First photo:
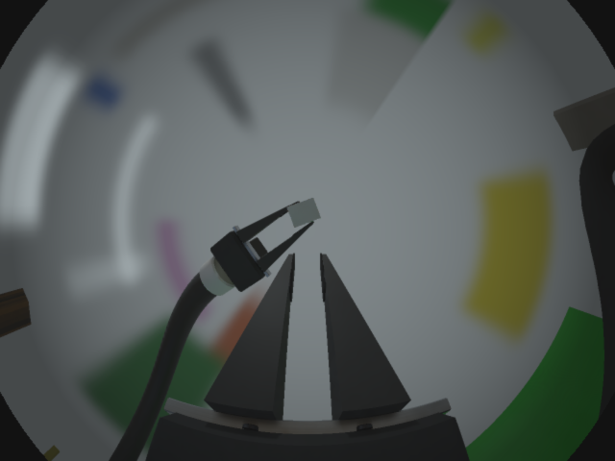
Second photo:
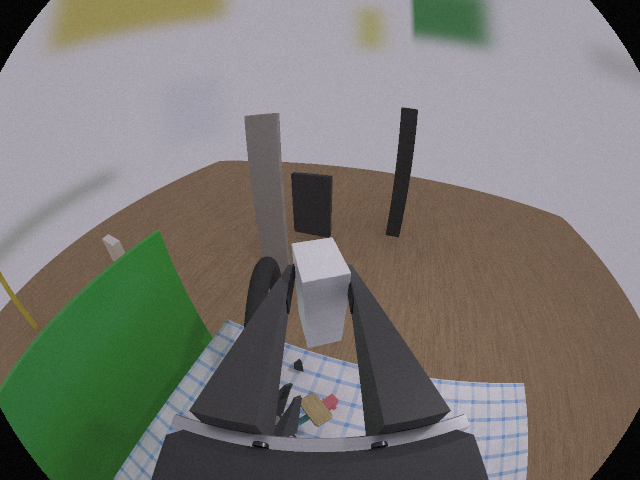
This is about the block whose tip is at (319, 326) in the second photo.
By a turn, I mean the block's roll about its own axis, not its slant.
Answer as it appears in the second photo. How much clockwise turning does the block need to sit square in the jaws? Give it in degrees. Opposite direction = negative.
15
